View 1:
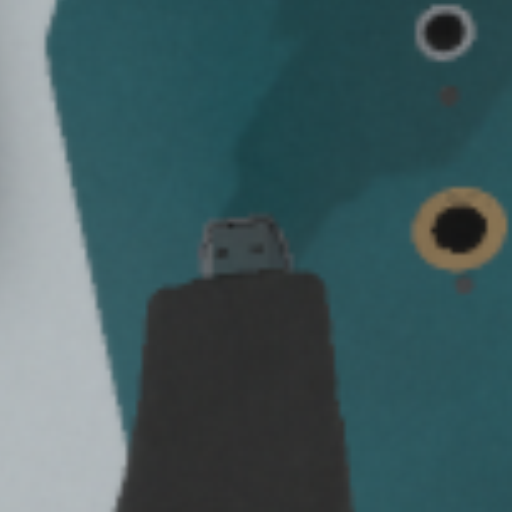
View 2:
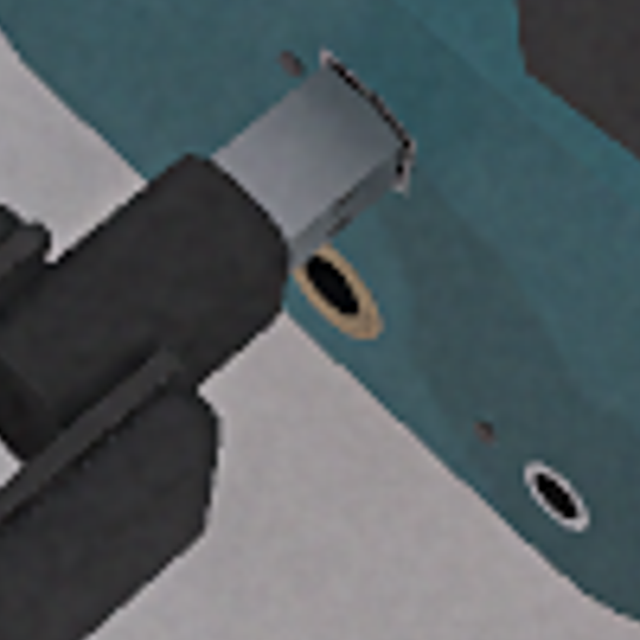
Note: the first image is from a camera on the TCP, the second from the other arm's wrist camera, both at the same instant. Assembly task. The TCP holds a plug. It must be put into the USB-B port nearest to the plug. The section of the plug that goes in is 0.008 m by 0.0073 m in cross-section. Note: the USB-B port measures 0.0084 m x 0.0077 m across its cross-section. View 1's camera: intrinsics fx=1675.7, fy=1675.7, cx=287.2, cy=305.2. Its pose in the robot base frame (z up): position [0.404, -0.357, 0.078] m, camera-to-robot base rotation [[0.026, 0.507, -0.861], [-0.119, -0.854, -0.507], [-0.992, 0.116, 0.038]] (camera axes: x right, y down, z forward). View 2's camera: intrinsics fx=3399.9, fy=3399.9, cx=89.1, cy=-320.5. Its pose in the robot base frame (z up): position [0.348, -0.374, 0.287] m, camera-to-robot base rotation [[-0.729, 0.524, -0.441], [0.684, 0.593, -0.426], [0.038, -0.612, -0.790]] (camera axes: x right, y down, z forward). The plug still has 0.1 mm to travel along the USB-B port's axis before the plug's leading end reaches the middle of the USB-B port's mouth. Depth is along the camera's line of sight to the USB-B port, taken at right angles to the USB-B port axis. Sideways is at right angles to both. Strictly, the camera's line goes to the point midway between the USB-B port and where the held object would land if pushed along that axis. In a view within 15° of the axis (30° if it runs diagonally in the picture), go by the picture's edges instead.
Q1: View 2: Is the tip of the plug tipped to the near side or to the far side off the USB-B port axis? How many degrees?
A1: 0°

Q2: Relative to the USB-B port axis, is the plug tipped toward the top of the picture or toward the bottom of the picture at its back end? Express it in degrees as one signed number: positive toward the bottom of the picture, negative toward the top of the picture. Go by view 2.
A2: 0
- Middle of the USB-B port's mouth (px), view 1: [244, 254]
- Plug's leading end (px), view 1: [244, 255]
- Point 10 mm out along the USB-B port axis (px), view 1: [244, 303]
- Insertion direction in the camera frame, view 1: [-0.03, -0.51, 0.86]
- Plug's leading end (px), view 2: [361, 127]
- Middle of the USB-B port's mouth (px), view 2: [363, 126]
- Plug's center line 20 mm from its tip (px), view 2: [147, 307]
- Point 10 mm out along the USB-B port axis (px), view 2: [258, 214]
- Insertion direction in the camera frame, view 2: [0.73, -0.52, 0.44]
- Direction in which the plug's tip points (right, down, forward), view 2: [0.73, -0.52, 0.44]
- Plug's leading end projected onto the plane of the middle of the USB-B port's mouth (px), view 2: [363, 126]
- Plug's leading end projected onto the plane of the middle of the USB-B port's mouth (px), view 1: [244, 254]
